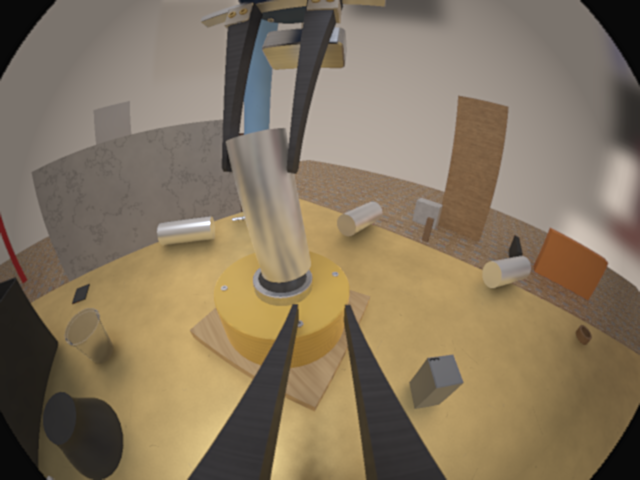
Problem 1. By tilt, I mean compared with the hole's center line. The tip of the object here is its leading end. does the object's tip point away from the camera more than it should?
no
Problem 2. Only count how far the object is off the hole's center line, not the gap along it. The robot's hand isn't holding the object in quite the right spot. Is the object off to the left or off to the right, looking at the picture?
It's off to the right.
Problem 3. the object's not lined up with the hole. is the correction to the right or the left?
to the left
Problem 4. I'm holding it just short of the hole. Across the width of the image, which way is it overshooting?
To the right.
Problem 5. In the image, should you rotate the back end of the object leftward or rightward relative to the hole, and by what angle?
Rightward, 9.9°
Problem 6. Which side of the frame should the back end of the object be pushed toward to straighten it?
Right
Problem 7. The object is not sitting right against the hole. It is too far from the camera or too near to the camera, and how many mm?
Too near to the camera, by 2 mm.
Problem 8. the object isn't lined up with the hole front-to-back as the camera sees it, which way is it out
forward, toward the camera
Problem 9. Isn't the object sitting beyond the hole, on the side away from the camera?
No
